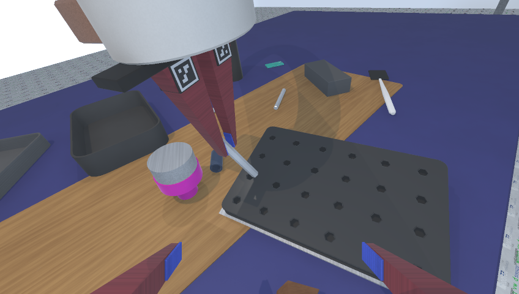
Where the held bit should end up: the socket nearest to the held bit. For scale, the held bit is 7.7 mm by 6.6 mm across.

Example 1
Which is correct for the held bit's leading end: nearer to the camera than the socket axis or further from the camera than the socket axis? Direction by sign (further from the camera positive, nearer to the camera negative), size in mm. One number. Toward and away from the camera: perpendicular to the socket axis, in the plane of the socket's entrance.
-5.8
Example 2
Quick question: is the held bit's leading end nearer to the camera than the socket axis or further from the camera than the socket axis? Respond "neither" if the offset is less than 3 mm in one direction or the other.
nearer
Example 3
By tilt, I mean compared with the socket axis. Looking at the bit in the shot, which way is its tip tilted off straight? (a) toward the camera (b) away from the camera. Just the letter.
a
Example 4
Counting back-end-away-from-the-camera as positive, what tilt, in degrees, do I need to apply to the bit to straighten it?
-8 degrees
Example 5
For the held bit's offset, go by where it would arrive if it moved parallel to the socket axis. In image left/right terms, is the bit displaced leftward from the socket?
No
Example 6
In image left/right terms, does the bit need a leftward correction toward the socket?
Yes
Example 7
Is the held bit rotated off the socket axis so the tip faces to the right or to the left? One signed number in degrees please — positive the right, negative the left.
+18
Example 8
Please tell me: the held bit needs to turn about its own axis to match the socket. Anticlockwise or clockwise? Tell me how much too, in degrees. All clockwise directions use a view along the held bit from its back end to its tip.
Unclear from this view: probably between 29° clockwise and 11° anticlockwise. A closer look or another angle would help.
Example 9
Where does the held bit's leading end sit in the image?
[255, 174]
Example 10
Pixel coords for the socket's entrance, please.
[250, 176]
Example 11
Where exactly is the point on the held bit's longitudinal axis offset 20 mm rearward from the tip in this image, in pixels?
[244, 164]
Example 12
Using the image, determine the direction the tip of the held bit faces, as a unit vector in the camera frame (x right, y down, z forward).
[0.51, 0.59, 0.63]
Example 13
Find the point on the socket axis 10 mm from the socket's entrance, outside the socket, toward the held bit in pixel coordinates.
[247, 171]
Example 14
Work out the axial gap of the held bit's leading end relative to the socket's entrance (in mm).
7.3
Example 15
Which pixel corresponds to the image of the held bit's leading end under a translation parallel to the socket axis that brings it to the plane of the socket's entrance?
[256, 178]
